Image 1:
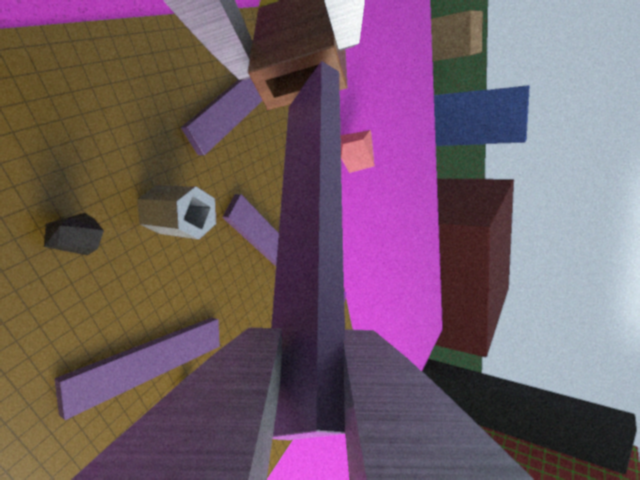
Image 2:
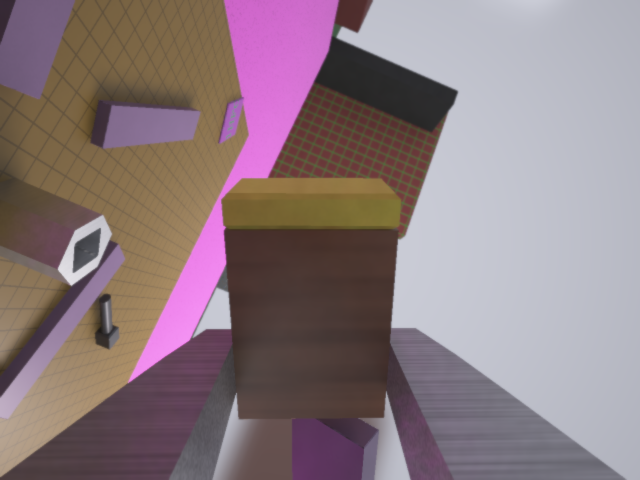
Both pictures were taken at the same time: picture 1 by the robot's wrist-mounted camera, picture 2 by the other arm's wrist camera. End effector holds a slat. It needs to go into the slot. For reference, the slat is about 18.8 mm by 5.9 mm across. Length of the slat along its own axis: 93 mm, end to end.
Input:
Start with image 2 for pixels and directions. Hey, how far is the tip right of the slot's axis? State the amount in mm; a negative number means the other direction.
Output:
4.8
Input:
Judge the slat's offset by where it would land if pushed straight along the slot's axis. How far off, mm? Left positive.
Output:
-4.8 mm
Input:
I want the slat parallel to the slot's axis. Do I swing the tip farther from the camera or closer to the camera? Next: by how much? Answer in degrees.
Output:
1.1 degrees farther
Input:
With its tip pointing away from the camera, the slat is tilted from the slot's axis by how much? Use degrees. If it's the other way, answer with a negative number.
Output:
-1.1
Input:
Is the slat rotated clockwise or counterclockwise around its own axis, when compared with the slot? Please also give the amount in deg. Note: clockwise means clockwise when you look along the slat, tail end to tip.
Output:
38.7 degrees counterclockwise
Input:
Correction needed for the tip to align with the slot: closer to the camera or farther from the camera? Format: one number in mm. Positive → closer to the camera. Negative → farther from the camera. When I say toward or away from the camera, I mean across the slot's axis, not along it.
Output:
0.1
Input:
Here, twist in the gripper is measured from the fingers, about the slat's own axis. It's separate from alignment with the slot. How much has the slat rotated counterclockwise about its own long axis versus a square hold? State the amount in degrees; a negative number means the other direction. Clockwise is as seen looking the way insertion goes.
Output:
-31.7
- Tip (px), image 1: x=312, y=89
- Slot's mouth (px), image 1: x=298, y=81
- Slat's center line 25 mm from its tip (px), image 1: x=310, y=151
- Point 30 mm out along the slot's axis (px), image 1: x=294, y=150
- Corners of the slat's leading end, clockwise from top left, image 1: x=321, y=60, x=339, y=71, x=304, y=114, x=288, y=106
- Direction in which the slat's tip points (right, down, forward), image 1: [0.01, -0.86, 0.52]
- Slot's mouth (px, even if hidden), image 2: x=311, y=392
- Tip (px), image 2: x=333, y=415
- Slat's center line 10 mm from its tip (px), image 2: x=332, y=450
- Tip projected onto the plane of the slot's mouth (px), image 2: x=334, y=392
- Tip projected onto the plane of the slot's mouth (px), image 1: x=313, y=76
